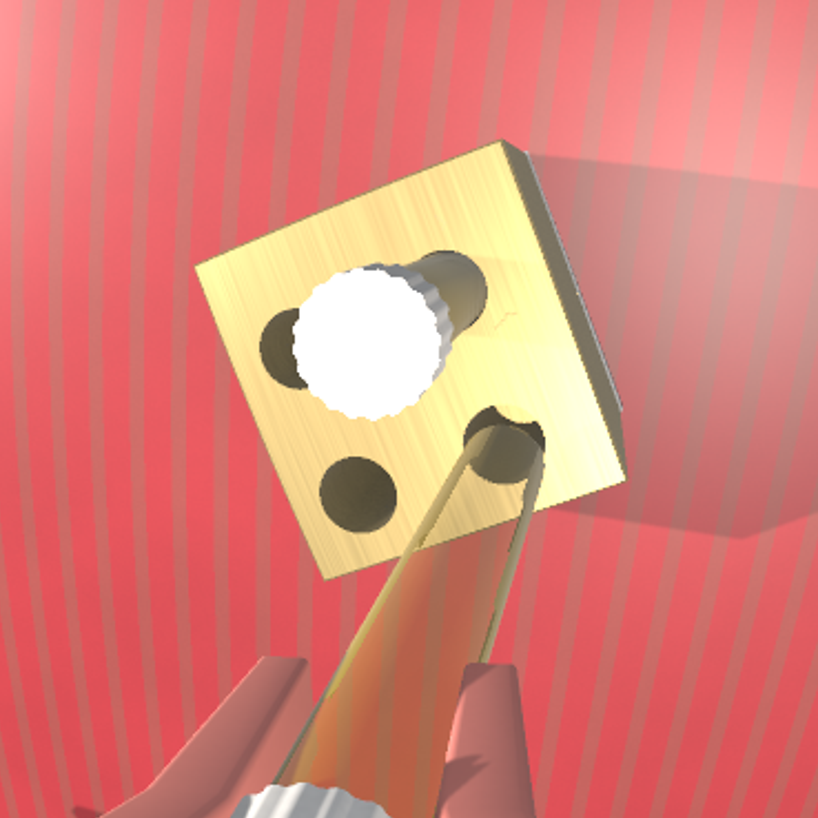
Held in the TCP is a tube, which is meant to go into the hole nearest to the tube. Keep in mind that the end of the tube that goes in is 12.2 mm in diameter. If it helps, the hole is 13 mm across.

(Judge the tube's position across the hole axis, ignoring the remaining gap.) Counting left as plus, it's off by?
-0.9 mm
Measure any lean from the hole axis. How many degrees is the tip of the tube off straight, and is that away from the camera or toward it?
3°, toward the camera
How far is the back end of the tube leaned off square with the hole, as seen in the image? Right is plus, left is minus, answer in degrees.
-2°
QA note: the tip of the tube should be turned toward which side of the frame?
Left
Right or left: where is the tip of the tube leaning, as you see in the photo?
right
